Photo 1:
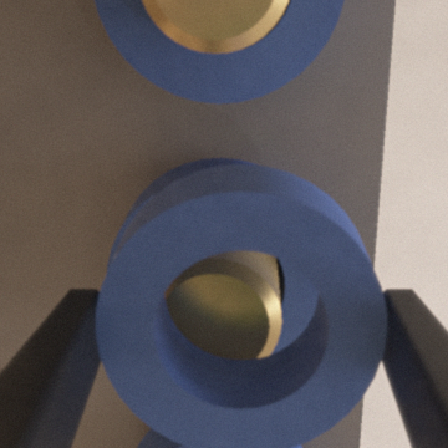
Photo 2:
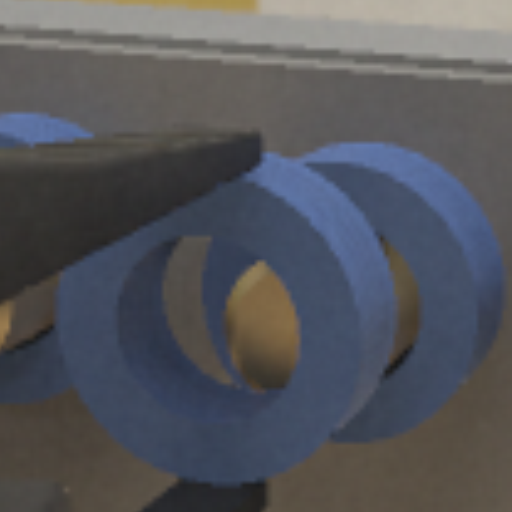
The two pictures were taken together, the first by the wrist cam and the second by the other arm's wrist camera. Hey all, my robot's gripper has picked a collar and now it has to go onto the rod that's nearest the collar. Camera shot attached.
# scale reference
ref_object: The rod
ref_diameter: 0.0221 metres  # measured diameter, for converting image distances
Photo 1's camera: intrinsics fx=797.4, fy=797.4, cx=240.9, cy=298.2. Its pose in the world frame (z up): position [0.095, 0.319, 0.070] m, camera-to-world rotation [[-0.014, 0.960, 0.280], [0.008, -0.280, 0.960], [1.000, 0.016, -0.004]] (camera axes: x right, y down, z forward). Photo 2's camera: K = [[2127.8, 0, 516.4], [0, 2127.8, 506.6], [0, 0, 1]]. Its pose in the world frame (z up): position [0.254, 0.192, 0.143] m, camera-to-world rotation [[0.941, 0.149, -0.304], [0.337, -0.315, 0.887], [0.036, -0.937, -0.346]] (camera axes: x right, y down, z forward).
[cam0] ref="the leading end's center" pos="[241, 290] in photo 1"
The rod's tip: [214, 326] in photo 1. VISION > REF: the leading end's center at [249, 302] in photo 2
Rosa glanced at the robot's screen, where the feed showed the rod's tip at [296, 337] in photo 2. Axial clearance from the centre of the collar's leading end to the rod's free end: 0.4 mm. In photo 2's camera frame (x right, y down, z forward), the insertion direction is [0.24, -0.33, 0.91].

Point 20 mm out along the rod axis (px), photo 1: [208, 384]
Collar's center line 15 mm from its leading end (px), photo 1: [241, 330]
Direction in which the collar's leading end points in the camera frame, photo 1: [0.00, -0.39, 0.92]
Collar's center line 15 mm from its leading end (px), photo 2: [209, 329]
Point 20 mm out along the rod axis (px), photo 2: [243, 378]
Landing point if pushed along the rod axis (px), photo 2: [250, 301]
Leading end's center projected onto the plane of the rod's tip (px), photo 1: [241, 289]
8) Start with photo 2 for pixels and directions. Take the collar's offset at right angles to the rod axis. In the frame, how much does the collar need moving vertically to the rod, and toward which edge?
4.6 mm, toward the bottom edge
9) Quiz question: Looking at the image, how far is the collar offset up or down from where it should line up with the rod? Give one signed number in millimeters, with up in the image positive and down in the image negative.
+4.6 mm
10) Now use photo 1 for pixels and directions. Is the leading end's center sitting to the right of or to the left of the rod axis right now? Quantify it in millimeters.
Right, 4.0 mm
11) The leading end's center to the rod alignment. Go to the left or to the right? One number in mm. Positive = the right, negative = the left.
-4.0
